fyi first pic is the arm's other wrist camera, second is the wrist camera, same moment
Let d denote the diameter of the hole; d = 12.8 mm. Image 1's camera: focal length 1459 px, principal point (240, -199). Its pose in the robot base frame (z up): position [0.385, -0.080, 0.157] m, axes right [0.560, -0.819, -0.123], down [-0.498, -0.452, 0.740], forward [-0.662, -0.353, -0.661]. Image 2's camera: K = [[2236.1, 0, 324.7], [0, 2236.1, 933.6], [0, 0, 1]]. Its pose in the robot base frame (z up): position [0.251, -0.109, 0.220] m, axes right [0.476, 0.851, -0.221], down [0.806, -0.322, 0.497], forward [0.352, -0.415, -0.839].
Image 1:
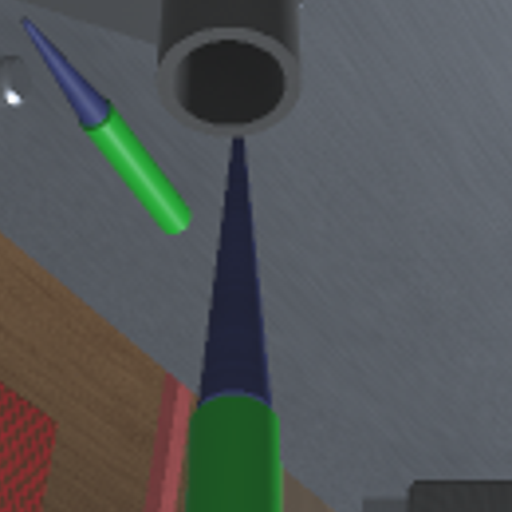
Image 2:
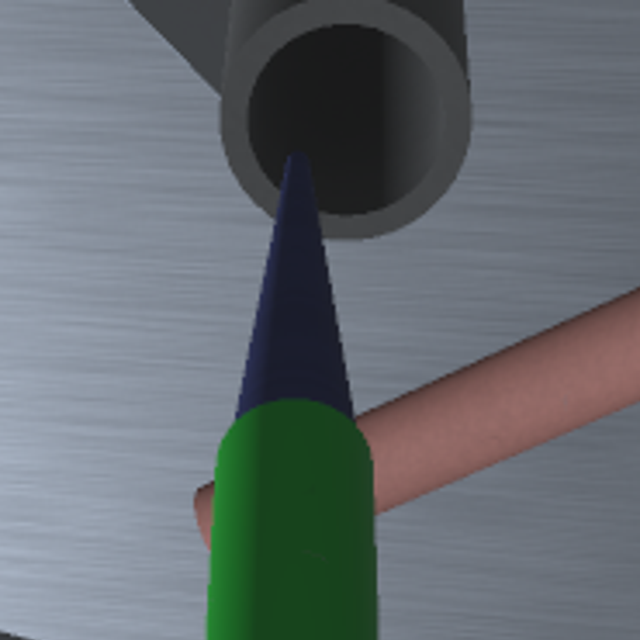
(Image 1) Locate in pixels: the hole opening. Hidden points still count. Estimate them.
(228, 83)
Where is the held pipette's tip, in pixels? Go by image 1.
(238, 140)
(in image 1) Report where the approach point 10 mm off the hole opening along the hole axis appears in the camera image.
(228, 149)
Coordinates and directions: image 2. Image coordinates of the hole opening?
(345, 122)
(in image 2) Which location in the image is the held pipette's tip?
(298, 161)
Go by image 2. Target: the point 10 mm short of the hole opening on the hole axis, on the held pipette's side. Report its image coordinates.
(344, 193)
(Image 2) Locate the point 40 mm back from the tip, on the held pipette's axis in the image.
(293, 518)
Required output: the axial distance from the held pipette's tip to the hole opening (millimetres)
6.0 mm
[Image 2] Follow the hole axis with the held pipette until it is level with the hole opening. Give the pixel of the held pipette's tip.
(300, 120)
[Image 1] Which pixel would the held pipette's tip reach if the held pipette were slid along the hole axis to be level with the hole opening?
(238, 102)
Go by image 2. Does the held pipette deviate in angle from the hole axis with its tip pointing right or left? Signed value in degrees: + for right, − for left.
-1
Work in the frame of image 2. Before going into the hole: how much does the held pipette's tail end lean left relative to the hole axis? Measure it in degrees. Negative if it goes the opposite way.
-1
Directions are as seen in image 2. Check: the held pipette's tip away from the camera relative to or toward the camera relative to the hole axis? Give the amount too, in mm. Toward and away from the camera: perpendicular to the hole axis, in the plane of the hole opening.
0.0 mm
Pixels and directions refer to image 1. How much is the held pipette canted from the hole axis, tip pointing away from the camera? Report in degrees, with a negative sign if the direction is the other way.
1
